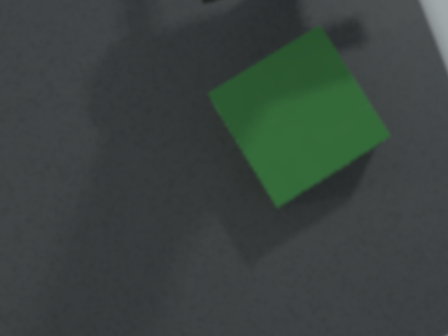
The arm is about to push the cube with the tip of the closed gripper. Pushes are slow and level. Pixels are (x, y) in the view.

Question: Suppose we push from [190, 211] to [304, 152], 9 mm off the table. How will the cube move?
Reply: It slides, and turns counterclockwise by about 25° (seen from above).
